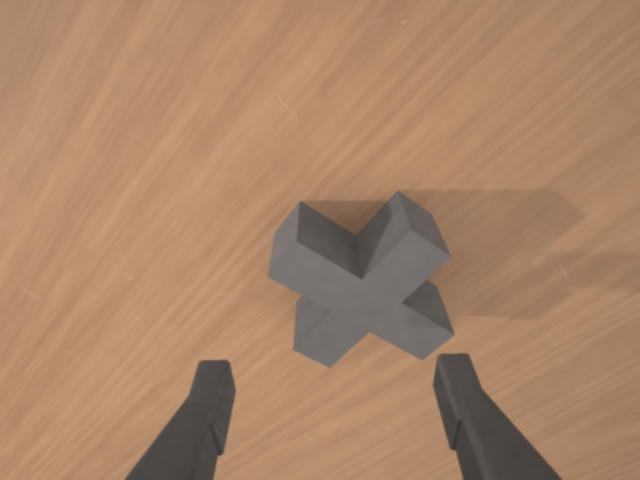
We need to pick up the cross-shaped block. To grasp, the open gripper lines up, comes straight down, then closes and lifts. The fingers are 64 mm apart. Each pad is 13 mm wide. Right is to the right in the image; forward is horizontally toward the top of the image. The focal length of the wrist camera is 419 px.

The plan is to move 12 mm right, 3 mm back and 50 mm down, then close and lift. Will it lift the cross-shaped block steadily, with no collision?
Yes
